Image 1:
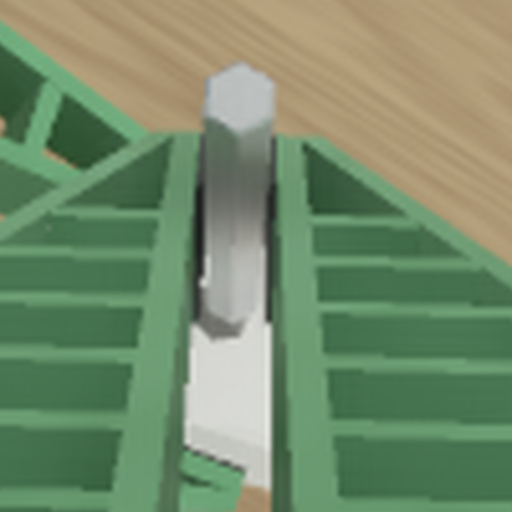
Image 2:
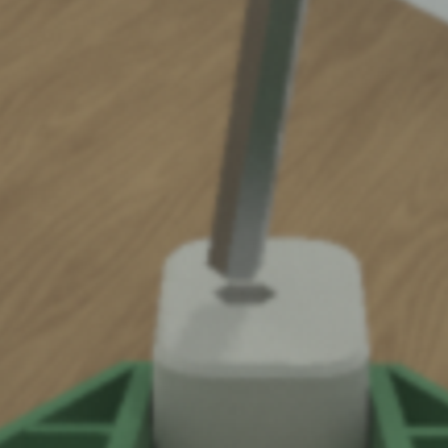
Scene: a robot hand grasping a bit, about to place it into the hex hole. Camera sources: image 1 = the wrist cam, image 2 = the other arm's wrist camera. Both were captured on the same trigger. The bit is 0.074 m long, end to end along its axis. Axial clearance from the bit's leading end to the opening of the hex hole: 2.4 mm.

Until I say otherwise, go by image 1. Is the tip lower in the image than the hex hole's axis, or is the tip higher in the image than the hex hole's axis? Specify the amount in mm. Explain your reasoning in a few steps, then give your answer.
Tip at [232, 297], hex hole at [221, 312]
Gap along the axis ≈ 2.4 mm
Pushed straight in, it lands at [227, 303]
Its miss has a component of 9.4 px toward the top of the picture
Scale that way ≈ 10.28 px/mm
Offset = 9.4 / 10.28 = 0.9 mm
=> Higher, 0.9 mm
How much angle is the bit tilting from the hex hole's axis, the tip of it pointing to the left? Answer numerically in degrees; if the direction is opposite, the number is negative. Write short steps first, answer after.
Tip at [232, 297]
50 mm back along its center line: [236, 179]
If it were straight, that would be at [360, 124]
The difference has a component of 120.8 px to the left
At about 13.1 px/mm, that's 120.8 / 13.1 = 9.2 mm
Its back end leans asin(9.2 / 50) = 11° that way, so its tip points to the right
=> -11
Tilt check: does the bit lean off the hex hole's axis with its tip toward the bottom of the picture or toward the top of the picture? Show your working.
Tip at [232, 297]
50 mm back along its center line: [236, 179]
If it were straight, that would be at [360, 124]
The difference has a component of 58.8 px toward the bottom of the picture
At about 12.68 px/mm, that's 58.8 / 12.68 = 4.6 mm
Its back end leans asin(4.6 / 50) = 5° that way, so its tip points toward the top of the picture
=> Up
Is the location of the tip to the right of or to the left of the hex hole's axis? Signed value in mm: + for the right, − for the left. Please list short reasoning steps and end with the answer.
Tip at [232, 297], hex hole at [221, 312]
Gap along the axis ≈ 2.4 mm
Pushed straight in, it lands at [227, 303]
Its miss has a component of 6.6 px to the right
Scale that way ≈ 10.44 px/mm
Offset = 6.6 / 10.44 = 0.6 mm
=> +0.6
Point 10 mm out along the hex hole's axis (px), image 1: [241, 284]
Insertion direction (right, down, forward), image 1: [-0.22, 0.33, 0.92]
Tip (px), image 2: [233, 268]
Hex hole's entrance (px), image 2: [245, 293]
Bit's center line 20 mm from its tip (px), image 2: [266, 68]
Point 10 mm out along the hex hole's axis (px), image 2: [245, 189]
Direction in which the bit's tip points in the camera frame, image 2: [-0.16, 0.85, 0.50]
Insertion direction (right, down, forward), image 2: [-0.02, 0.93, 0.37]
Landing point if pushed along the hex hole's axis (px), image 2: [233, 292]
